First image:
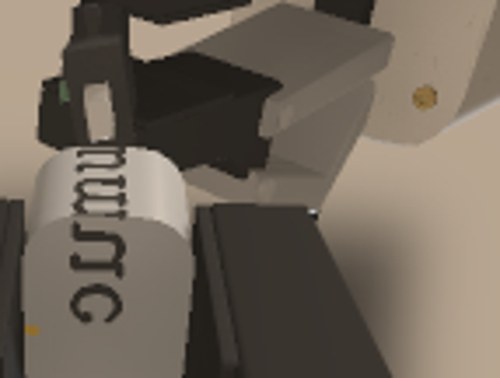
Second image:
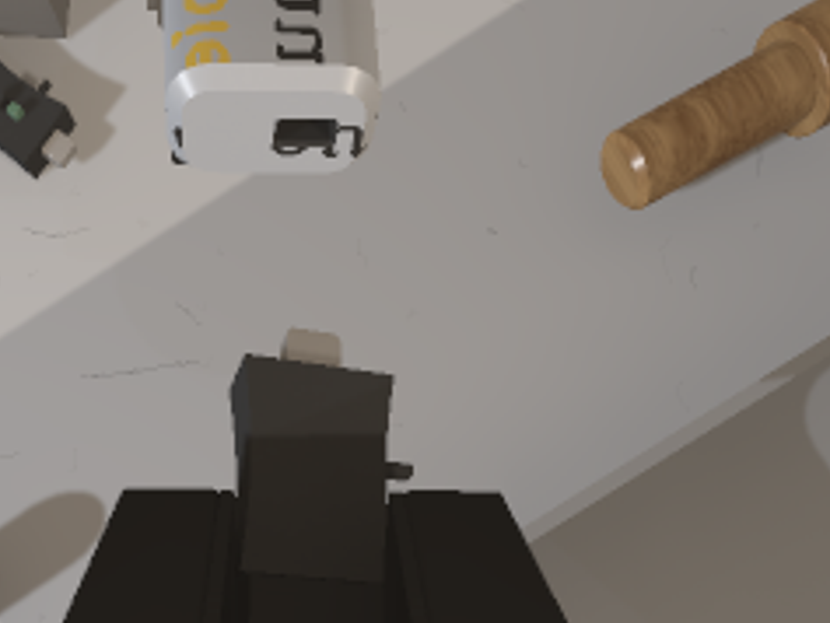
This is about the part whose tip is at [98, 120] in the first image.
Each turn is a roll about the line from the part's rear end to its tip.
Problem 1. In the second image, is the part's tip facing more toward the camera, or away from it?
Away
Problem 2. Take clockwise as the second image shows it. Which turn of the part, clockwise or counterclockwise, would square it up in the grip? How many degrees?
Counterclockwise, 15°
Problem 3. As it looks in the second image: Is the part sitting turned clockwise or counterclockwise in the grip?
Clockwise
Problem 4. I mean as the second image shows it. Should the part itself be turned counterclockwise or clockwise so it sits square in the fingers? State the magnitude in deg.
Counterclockwise, 15°
